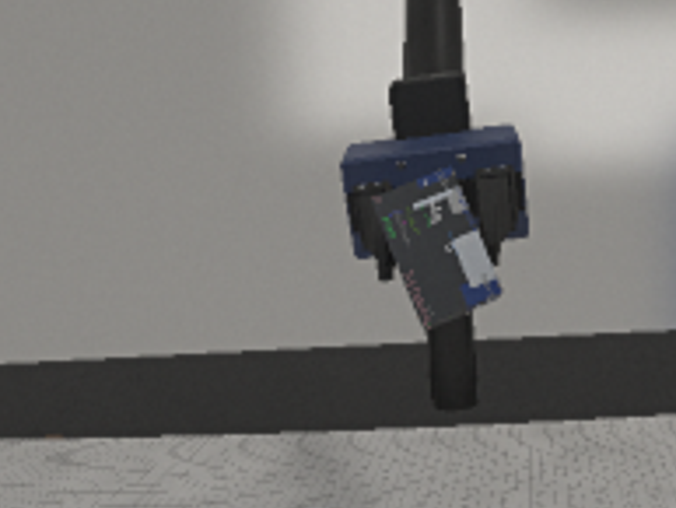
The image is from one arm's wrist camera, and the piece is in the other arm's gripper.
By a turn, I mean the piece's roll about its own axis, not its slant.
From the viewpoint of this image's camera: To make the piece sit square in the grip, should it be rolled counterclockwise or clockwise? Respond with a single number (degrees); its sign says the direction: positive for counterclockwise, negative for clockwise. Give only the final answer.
-15
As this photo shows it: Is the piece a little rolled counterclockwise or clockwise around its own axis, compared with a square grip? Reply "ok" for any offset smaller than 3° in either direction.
Counterclockwise
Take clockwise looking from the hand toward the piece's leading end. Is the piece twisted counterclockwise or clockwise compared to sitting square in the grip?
Clockwise
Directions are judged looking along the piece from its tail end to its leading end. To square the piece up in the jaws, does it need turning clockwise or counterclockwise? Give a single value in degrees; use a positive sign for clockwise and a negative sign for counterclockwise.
-15
